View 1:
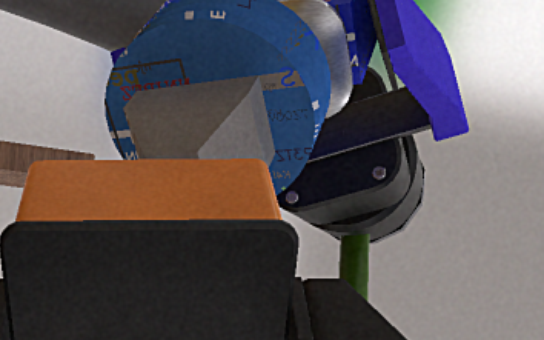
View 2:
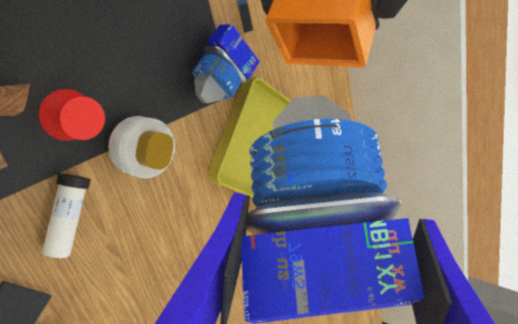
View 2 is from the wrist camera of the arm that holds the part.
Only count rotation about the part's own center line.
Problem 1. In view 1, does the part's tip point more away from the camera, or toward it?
Toward
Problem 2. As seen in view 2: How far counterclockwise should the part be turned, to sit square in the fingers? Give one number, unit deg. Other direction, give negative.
-7
